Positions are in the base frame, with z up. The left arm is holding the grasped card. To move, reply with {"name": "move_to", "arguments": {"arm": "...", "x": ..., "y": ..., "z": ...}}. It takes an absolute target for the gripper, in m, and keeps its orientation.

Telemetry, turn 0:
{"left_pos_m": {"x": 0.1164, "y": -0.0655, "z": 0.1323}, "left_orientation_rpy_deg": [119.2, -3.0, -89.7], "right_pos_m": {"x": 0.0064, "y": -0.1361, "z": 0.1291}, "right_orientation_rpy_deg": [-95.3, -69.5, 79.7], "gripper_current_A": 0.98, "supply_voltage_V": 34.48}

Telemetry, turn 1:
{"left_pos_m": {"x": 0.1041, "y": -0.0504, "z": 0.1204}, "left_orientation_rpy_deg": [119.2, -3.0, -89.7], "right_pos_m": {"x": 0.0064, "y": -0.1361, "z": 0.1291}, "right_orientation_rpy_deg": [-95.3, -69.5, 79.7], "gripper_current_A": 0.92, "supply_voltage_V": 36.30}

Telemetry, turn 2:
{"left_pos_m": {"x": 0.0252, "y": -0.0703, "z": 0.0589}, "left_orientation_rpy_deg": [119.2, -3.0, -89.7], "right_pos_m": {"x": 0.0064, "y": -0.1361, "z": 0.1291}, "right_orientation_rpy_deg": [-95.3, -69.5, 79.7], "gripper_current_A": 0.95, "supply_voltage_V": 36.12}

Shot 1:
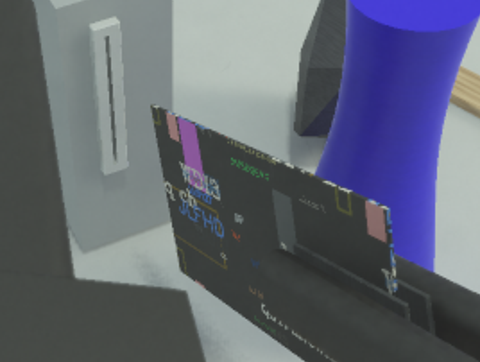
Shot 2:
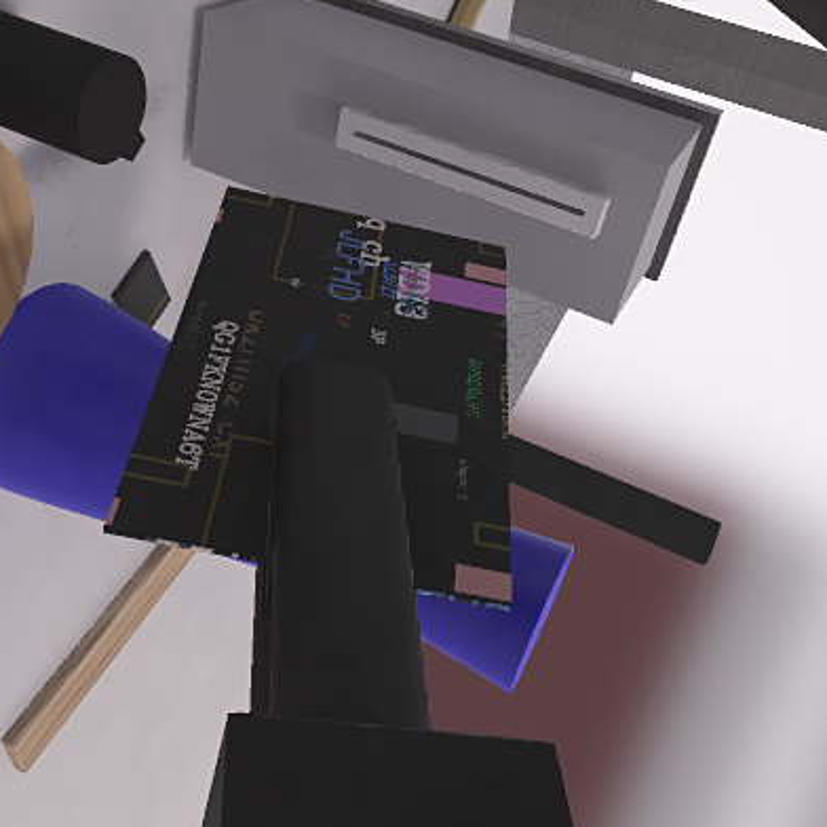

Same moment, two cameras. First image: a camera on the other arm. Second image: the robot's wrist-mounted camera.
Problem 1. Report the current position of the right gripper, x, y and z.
{"x": 0.0064, "y": -0.1361, "z": 0.1291}
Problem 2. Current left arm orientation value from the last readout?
[119.2, -3.0, -89.7]
